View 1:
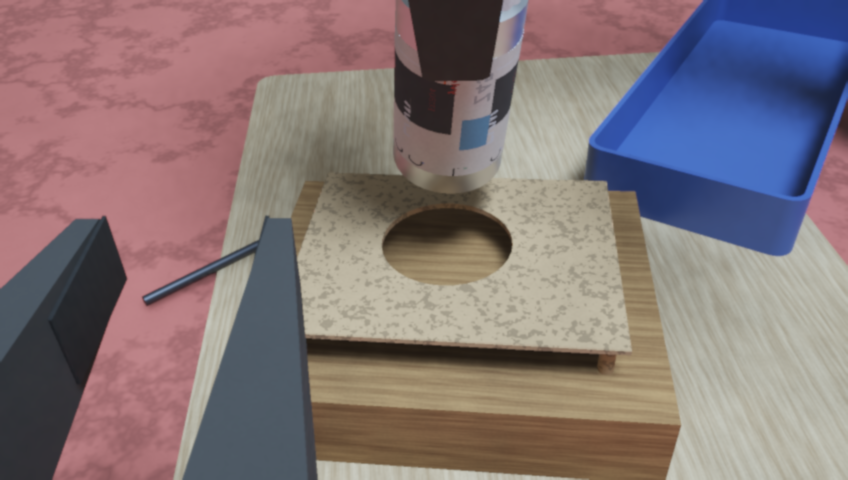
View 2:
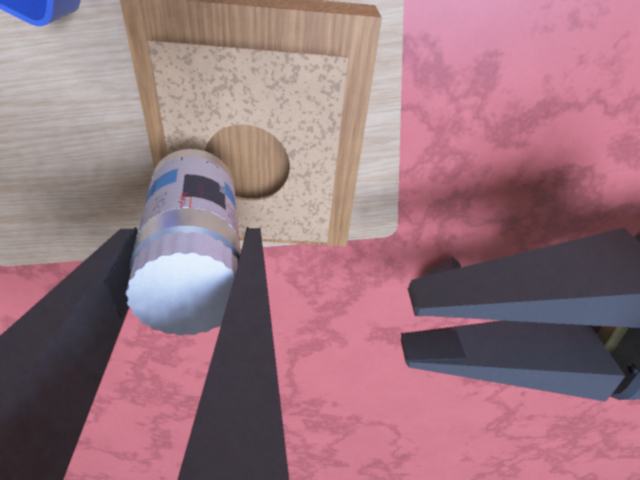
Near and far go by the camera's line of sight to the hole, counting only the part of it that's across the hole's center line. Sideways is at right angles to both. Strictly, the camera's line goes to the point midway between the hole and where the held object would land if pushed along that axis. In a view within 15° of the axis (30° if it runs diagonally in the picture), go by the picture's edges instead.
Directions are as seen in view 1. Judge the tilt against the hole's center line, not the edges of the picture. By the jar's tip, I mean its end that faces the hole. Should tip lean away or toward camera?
toward

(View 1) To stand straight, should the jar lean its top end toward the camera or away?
away

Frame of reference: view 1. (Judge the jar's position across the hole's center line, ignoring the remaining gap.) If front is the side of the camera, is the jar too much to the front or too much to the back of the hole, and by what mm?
Too much to the back, 23.3 mm.

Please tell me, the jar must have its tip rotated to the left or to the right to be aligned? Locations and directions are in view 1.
To the right.

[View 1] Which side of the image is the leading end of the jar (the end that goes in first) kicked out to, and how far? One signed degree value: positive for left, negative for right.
4°

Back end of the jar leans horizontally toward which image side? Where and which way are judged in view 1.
Right
